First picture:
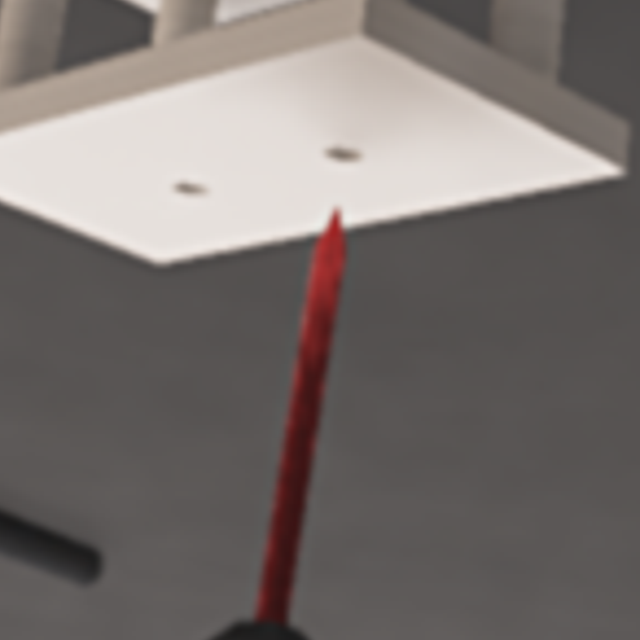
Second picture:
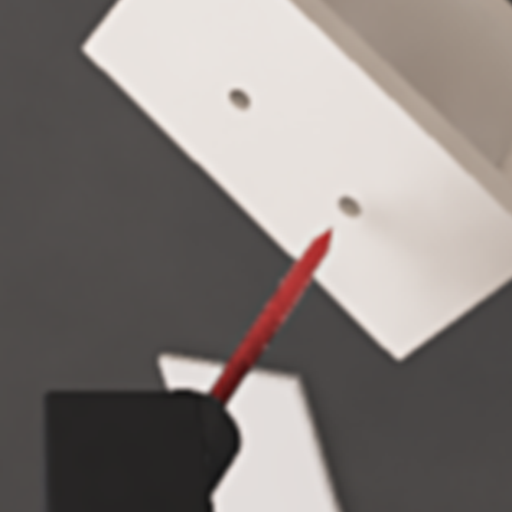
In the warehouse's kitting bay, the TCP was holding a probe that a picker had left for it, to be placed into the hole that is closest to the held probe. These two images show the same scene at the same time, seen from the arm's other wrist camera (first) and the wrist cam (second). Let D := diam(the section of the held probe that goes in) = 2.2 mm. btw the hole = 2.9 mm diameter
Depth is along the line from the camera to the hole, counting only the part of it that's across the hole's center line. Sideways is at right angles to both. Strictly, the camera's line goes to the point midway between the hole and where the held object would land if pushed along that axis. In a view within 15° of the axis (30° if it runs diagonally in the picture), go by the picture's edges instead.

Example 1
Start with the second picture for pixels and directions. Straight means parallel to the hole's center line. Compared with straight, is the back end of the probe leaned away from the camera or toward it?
Toward the camera

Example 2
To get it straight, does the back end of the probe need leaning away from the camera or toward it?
Away from the camera

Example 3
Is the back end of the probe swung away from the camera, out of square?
No

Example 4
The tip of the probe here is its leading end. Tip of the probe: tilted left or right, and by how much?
Left by 4°

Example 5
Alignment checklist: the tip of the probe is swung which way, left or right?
left

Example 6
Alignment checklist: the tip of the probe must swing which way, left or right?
right
